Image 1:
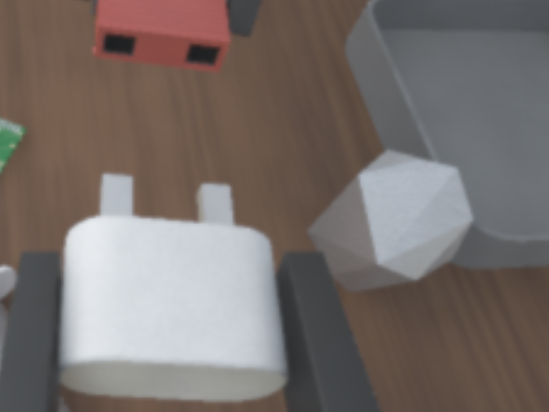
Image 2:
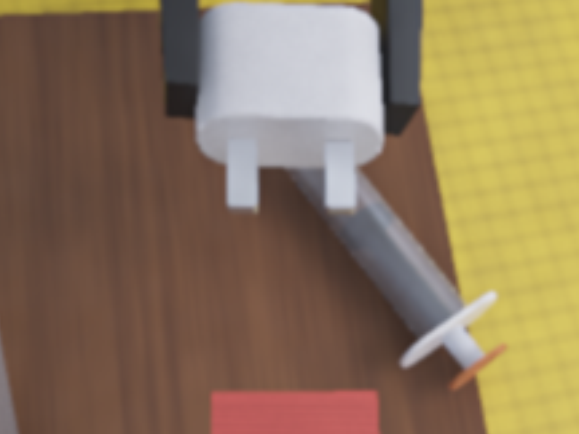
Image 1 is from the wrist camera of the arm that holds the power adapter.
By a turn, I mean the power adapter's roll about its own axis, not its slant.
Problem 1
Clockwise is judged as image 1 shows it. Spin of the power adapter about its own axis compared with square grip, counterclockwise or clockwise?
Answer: clockwise
